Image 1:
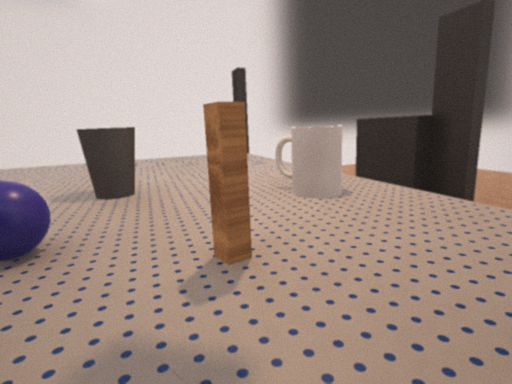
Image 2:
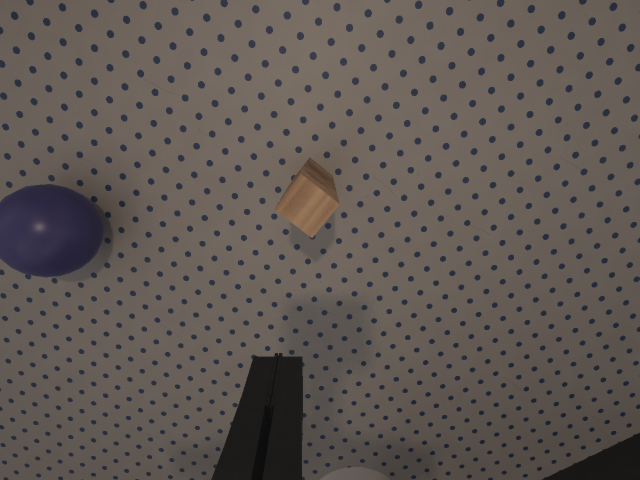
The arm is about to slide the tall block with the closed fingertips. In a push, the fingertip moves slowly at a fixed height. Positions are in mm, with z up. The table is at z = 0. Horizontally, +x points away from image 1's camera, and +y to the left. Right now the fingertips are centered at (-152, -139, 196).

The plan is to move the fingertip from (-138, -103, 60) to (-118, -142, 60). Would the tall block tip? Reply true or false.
true
